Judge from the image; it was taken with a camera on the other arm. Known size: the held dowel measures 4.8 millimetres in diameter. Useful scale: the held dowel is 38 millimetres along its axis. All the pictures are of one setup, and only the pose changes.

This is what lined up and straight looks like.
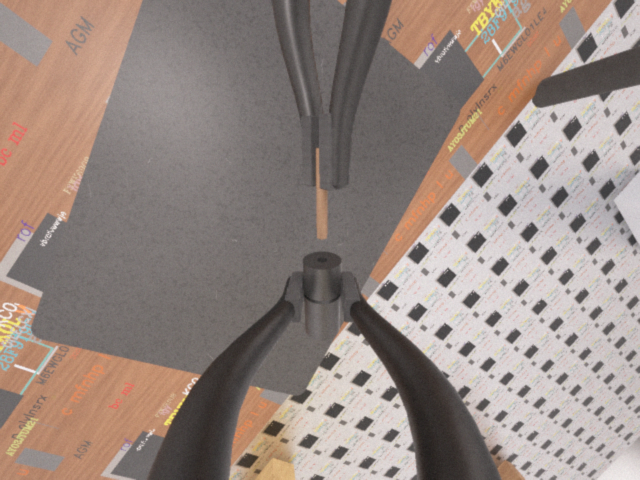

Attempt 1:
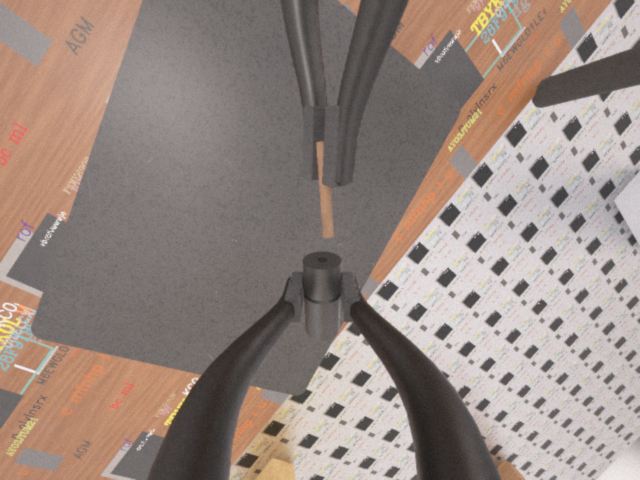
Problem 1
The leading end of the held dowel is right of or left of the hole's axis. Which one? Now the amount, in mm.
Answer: Right, 2.8 mm
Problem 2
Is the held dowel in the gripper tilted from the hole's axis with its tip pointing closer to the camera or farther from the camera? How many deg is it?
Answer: Closer, 4°
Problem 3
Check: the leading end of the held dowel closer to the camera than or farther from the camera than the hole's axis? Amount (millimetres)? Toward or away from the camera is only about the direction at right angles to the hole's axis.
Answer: Closer, 5.1 mm
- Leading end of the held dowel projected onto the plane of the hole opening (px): (328, 265)

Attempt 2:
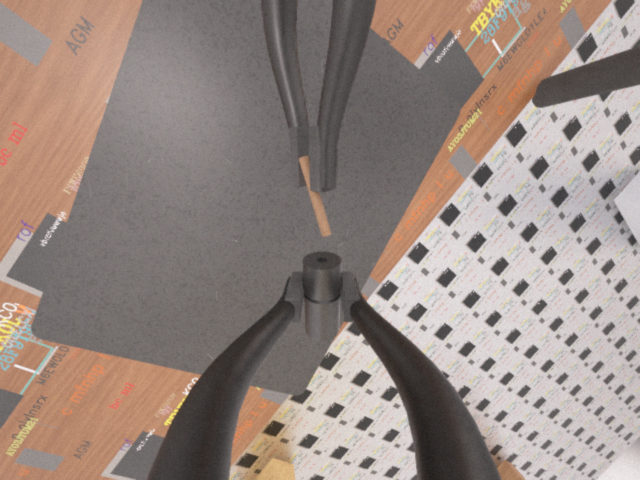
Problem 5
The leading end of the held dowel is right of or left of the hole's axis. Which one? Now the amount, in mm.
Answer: Right, 2.3 mm
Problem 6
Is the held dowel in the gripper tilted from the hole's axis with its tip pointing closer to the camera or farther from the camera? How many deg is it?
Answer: Closer, 13°
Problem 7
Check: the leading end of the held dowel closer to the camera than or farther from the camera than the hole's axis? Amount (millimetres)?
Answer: Farther, 7.7 mm
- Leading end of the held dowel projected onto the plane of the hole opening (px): (326, 252)

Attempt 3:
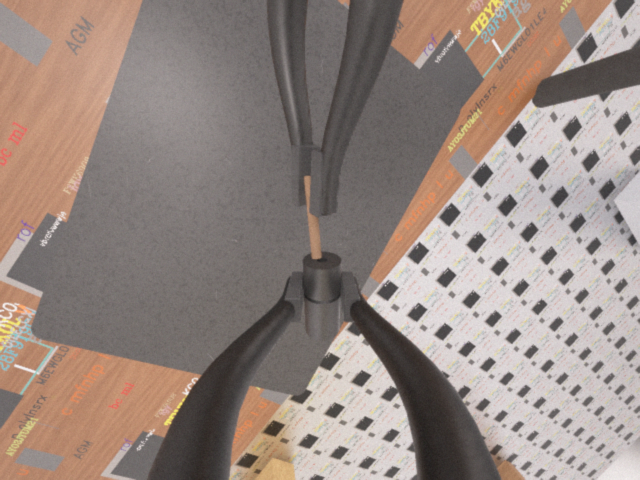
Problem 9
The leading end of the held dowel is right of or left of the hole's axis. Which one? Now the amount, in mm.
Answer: Left, 2.6 mm
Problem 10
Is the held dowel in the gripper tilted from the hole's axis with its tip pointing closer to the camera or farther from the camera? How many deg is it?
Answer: Closer, 9°
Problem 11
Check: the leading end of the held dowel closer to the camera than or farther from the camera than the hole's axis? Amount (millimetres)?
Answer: Farther, 1.6 mm
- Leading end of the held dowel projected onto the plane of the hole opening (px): (316, 258)

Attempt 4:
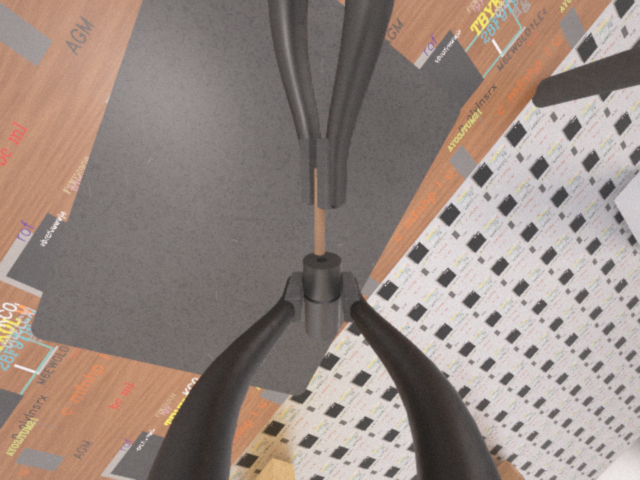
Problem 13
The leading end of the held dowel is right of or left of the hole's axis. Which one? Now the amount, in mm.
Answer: Left, 1.3 mm
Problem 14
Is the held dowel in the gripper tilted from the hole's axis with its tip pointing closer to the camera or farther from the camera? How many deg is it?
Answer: Closer, 2°
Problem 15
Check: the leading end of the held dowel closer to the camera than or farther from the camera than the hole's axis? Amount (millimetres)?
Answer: Closer, 0.5 mm
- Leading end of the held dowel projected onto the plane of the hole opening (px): (319, 260)

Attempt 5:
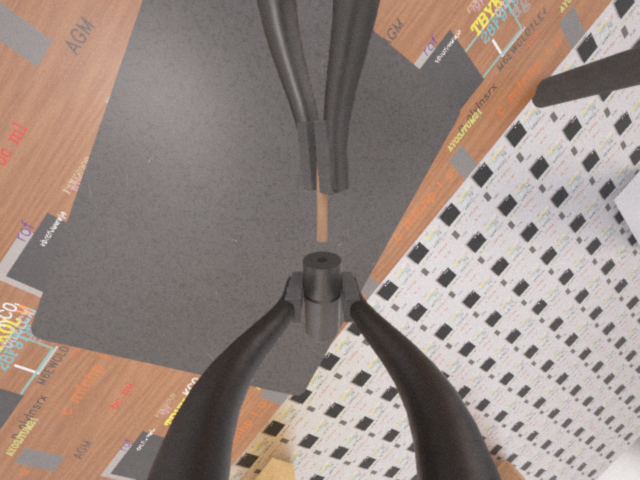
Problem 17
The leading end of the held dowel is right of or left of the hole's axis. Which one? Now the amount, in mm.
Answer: Right, 0.1 mm
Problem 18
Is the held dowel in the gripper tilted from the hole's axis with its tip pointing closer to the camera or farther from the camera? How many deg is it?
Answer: Closer, 2°
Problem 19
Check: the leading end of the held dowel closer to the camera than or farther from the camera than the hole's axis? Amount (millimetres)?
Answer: Farther, 0.1 mm
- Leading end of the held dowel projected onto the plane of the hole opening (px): (322, 259)

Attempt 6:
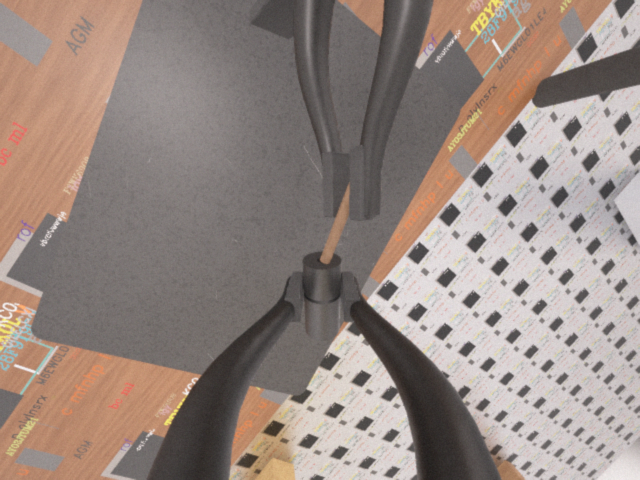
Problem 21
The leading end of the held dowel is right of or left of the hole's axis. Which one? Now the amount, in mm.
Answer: Right, 1.3 mm
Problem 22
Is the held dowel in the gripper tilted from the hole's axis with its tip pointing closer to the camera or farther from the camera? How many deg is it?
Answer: Farther, 4°
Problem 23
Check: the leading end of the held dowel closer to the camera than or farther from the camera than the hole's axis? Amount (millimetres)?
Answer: Closer, 2.6 mm
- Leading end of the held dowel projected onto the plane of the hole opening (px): (324, 262)

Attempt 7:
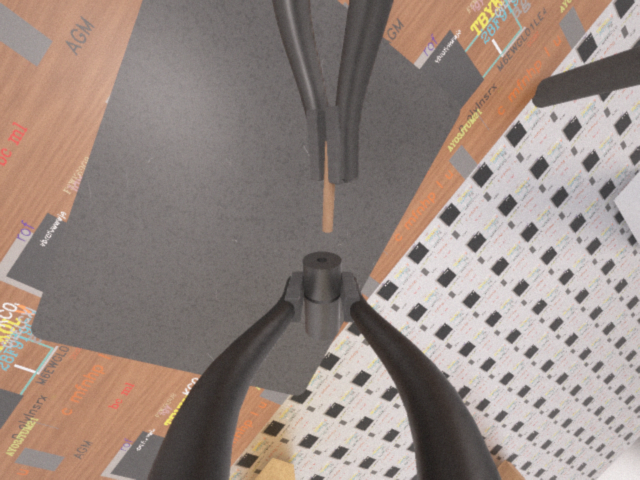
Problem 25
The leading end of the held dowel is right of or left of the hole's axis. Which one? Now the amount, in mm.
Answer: Right, 2.5 mm
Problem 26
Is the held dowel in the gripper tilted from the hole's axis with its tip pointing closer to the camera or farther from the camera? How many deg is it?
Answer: Farther, 2°
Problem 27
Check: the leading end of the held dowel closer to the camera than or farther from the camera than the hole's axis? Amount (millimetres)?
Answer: Farther, 2.1 mm
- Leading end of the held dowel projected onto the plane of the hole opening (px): (327, 257)
